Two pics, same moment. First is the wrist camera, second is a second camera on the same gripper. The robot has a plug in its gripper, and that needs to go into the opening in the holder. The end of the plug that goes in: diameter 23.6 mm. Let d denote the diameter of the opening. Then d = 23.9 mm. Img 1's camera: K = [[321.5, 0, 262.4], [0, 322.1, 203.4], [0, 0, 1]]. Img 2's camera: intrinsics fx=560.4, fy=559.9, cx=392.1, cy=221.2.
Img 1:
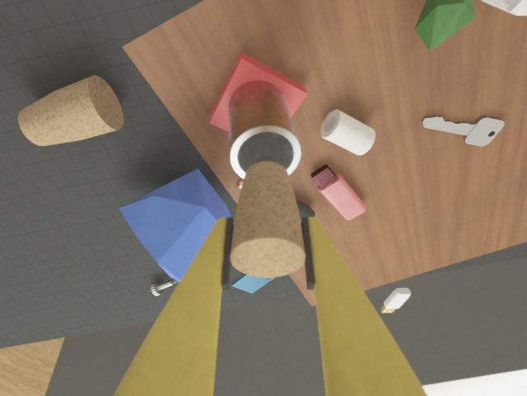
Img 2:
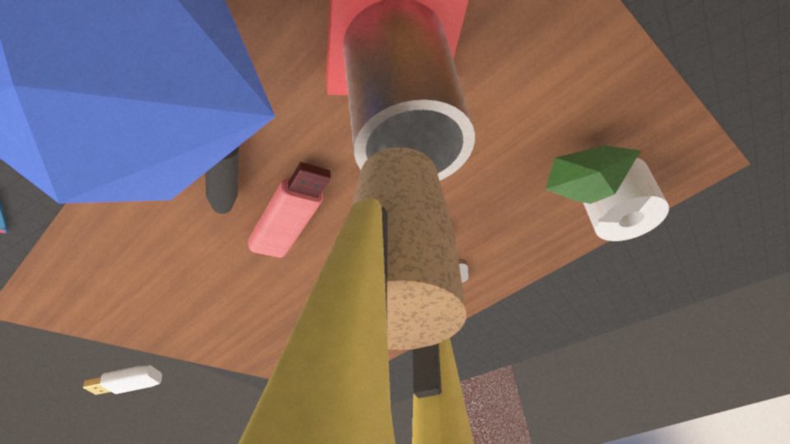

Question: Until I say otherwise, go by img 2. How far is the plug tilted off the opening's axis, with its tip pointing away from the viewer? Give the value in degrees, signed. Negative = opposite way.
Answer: +4
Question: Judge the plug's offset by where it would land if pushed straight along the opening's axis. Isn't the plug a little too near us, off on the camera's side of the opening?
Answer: No
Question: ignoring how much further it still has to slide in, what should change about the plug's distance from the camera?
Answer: make it closer
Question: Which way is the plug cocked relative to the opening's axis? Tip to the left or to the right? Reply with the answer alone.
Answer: right
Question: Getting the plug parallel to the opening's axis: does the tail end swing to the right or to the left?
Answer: right
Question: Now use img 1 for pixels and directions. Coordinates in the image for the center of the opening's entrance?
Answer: [265, 156]
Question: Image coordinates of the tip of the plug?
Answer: [266, 177]
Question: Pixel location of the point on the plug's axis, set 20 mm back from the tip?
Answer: [267, 216]
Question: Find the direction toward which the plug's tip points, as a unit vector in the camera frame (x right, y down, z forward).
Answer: [0.00, -0.76, 0.65]
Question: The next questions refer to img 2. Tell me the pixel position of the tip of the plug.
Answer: [398, 176]
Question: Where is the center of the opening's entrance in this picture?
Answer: [414, 147]
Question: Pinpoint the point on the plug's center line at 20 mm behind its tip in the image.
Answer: [399, 242]
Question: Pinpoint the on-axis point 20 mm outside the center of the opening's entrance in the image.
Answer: [427, 211]
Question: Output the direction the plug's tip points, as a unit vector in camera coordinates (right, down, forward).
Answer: [0.00, -0.76, 0.65]
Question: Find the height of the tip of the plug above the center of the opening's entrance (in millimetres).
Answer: 7.4
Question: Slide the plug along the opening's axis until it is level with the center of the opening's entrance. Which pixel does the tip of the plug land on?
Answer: [394, 153]
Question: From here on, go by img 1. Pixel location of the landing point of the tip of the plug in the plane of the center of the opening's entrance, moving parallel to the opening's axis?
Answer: [264, 166]
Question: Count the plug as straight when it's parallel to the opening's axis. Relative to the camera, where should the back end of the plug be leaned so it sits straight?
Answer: Toward the camera
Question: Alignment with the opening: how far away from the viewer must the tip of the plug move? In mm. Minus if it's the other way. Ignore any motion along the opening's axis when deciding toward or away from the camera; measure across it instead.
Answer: -4.9
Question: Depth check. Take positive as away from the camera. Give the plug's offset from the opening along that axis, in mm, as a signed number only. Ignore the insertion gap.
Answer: +4.9
